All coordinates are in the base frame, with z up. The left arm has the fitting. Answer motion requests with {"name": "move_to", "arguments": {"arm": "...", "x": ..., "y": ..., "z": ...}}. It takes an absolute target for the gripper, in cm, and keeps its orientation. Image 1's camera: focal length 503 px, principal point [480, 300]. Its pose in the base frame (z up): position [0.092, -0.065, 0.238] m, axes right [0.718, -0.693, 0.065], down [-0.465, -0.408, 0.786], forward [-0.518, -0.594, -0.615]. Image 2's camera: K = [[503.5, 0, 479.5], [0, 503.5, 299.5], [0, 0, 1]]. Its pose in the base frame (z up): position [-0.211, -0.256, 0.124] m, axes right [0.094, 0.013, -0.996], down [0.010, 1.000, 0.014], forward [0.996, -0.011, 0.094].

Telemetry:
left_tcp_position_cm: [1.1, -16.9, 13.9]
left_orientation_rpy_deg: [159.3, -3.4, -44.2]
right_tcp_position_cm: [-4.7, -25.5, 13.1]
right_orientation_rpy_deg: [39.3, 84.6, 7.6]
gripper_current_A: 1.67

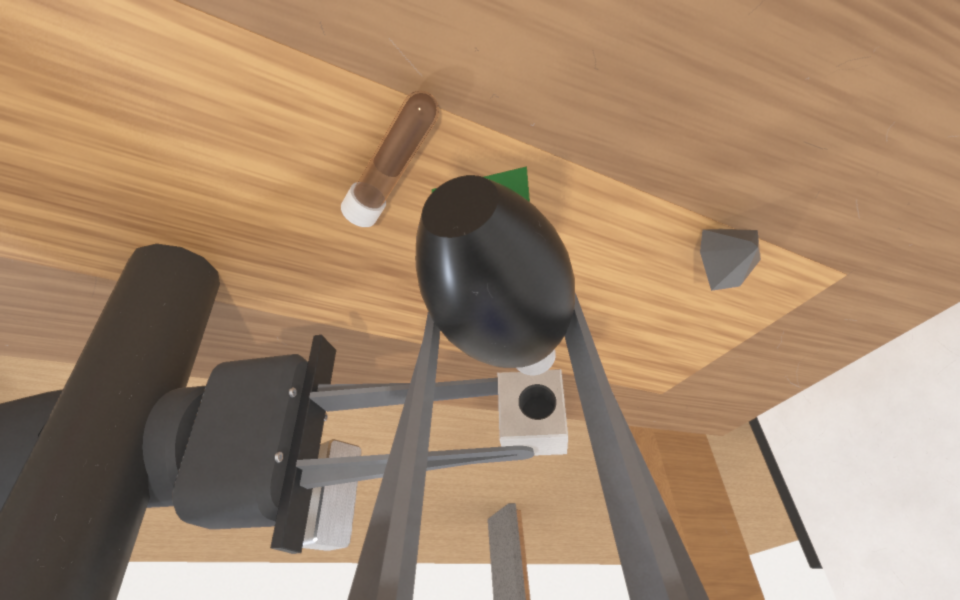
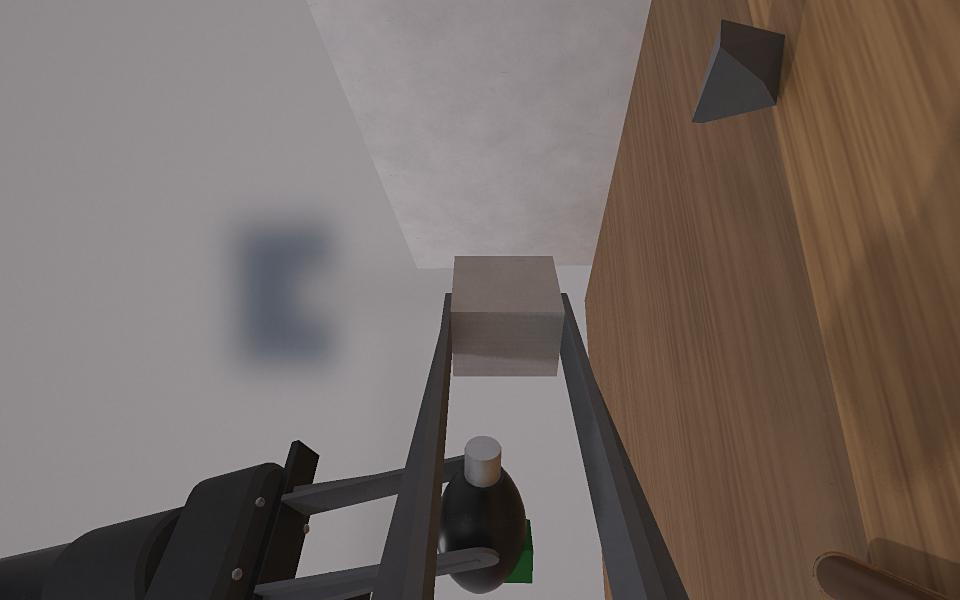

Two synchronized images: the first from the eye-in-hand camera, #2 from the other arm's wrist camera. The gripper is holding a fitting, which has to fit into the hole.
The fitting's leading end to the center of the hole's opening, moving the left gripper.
{"name": "move_to", "arguments": {"arm": "left", "x": -2.4, "y": -21.7, "z": 12.8}}
